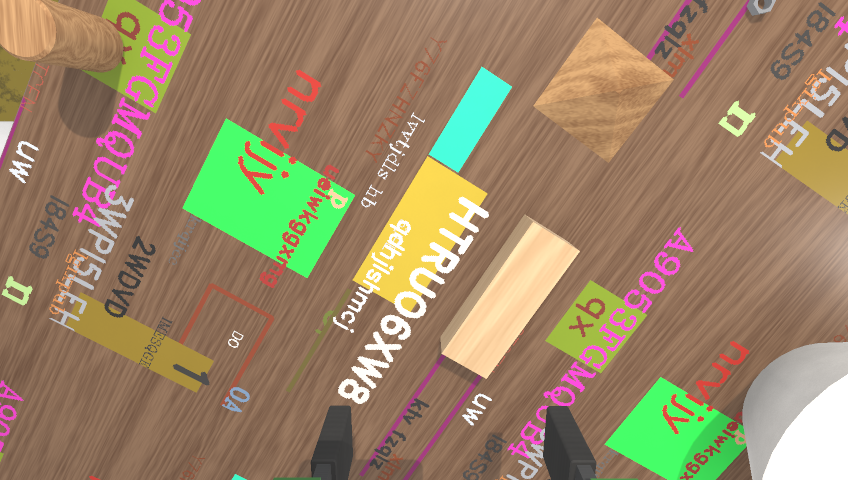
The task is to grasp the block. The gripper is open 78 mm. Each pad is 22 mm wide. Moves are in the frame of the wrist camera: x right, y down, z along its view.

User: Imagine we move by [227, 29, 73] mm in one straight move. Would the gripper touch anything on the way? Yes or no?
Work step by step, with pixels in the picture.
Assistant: Path of the gripper's tip: [448, 431] to [839, 427]
Height above the table: 89 mm to 25 mm
After 115 mm, a finger hits the bowl at [771, 457].
Answer: Yes

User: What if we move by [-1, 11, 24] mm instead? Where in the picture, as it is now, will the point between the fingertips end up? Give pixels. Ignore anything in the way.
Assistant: [443, 432]

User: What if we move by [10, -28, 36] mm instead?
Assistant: [465, 343]
